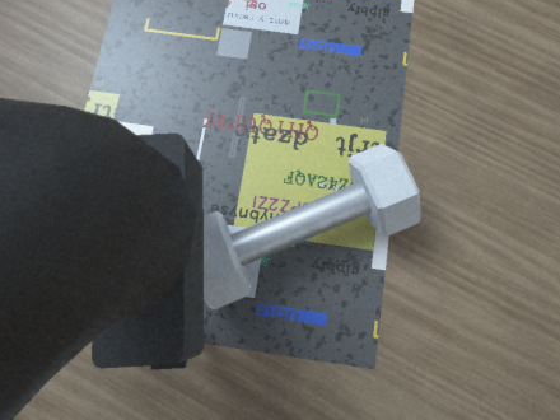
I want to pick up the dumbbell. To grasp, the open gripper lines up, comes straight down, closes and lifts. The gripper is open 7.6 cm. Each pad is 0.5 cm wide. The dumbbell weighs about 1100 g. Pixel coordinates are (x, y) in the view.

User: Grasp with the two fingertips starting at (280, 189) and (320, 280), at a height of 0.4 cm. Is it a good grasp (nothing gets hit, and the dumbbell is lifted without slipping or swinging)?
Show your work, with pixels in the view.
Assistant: Way in: clear.
The fingers overlap it by 3.6 cm from their tips.
Width at the pads: 2.3 cm
Once gripped, the pads press on it head-on.
Weight: about 1100 g
Center of mass: (301, 223), 0.3 cm horizontally from the middle of where it's gripped
The pads can hold that.
Answer: Yes.
